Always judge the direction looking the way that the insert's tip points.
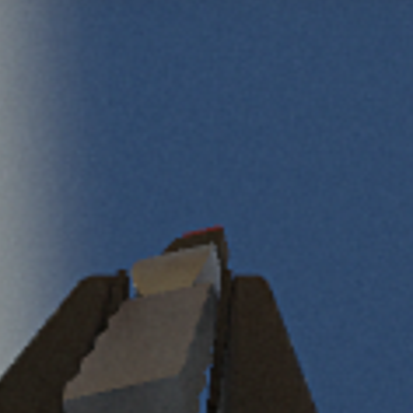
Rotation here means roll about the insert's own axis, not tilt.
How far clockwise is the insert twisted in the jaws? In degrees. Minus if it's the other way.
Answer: -13
